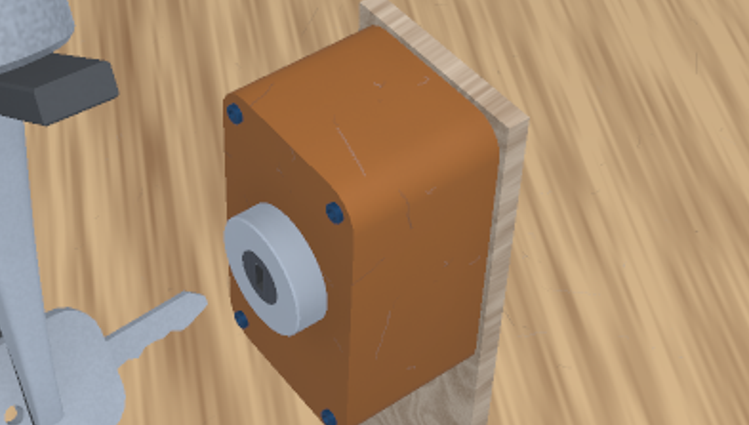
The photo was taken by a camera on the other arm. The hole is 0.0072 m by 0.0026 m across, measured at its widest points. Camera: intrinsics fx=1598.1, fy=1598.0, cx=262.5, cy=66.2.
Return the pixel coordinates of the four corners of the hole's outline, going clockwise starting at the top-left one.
(255,262), (263,270), (263,292), (256,284)
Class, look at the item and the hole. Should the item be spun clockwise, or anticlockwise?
clockwise
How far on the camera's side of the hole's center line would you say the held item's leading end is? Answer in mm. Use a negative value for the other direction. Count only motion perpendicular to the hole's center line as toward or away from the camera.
6.0
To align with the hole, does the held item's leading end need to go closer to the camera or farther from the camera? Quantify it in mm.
farther, 6.0 mm
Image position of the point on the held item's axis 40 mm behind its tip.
(34,399)
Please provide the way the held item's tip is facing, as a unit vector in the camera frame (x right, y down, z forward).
[0.79, -0.42, 0.45]
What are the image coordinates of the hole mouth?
(259,277)
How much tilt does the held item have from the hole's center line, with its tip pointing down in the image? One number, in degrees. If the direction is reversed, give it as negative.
-2
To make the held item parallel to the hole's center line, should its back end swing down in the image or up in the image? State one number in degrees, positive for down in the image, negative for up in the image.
-2
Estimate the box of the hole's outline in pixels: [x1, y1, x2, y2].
[255, 262, 263, 292]
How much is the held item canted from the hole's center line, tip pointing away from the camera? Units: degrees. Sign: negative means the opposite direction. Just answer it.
1
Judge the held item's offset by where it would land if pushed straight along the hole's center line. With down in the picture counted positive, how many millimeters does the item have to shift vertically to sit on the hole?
1.6 mm
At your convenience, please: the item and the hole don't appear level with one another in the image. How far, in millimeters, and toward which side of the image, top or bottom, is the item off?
Toward the top, 1.6 mm
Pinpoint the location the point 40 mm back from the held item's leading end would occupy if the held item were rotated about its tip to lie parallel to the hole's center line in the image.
(29,393)
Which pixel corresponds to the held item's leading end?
(203,298)
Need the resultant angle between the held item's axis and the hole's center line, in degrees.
3°
